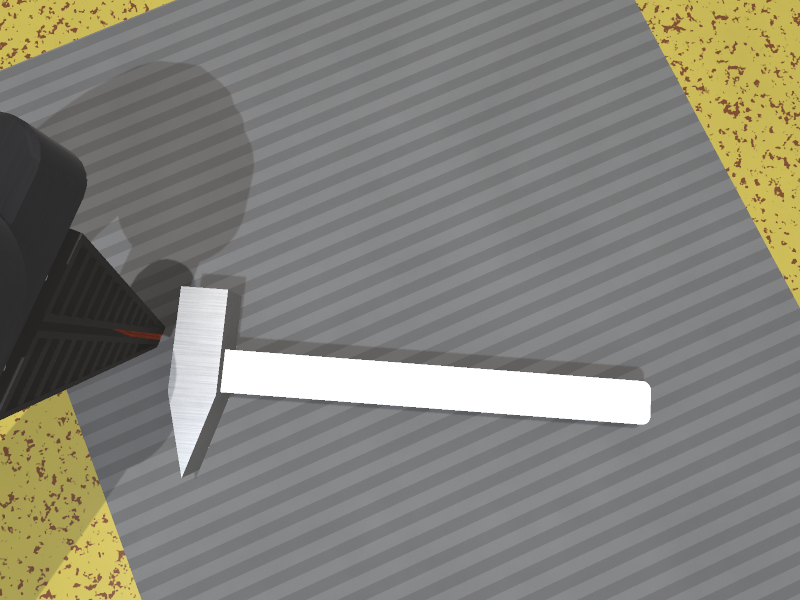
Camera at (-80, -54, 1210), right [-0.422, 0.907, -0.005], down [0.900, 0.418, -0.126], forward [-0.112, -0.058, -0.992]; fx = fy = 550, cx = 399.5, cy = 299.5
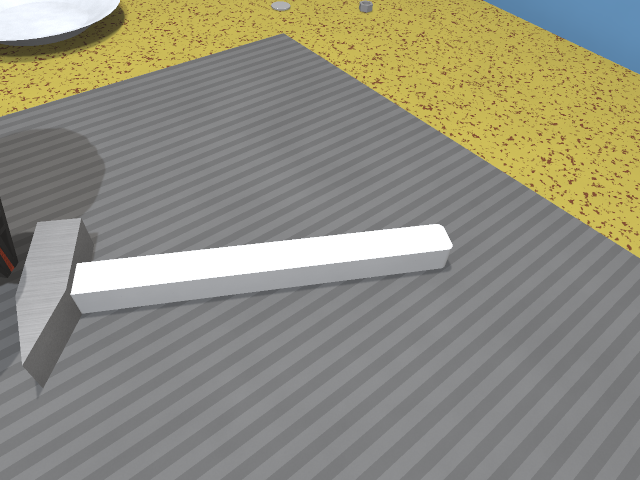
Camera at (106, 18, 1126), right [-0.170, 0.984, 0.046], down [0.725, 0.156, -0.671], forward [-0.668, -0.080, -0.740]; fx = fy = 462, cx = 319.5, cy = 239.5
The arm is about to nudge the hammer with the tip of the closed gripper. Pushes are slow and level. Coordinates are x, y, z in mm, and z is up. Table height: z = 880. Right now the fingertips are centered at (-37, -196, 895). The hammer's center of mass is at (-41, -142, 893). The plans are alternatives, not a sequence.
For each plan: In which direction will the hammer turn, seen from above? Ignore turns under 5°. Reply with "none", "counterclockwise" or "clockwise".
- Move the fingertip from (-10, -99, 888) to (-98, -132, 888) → counterclockwise
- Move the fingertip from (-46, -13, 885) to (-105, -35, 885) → counterclockwise
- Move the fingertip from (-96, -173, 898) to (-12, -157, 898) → counterclockwise
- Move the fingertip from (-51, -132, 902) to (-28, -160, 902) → none
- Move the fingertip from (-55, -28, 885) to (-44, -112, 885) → counterclockwise
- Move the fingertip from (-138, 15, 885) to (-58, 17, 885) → clockwise
